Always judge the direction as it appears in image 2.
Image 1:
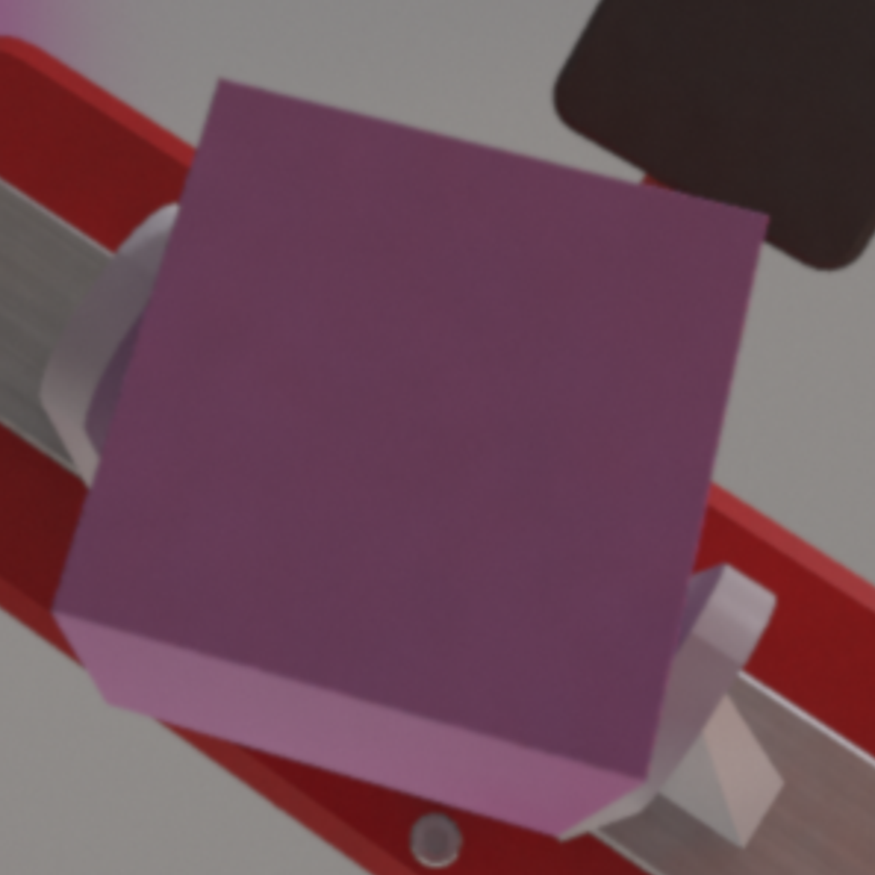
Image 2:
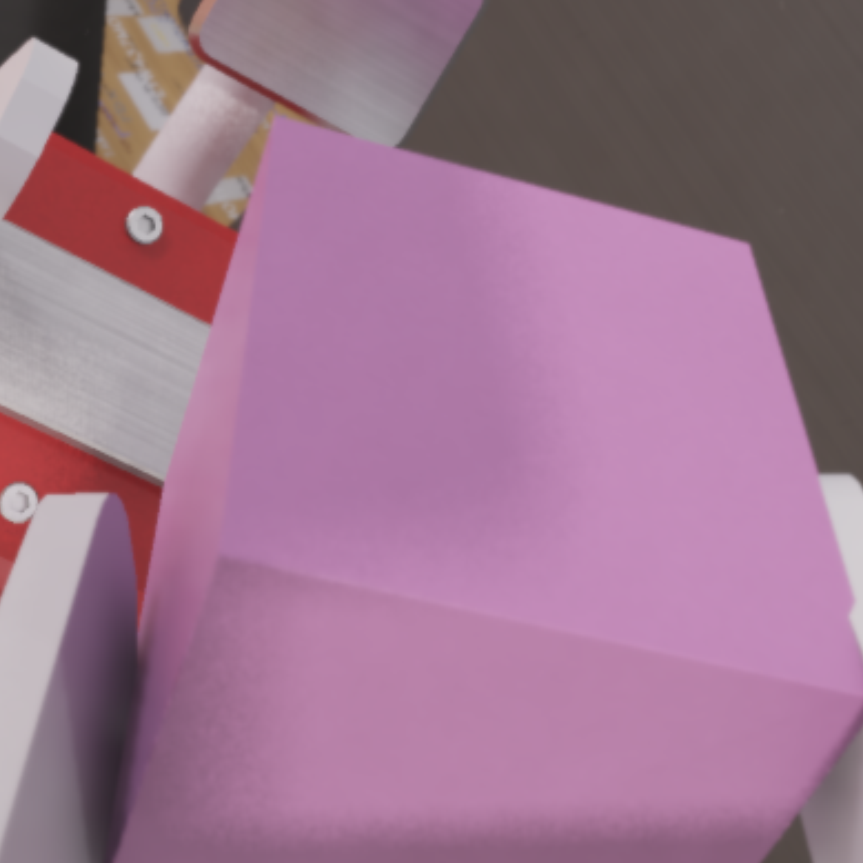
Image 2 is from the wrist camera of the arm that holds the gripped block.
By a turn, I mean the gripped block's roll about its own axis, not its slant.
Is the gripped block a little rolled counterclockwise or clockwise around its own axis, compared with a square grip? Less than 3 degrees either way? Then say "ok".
clockwise

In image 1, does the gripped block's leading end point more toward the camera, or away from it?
toward

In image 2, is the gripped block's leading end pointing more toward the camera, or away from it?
away

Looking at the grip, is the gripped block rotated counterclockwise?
no
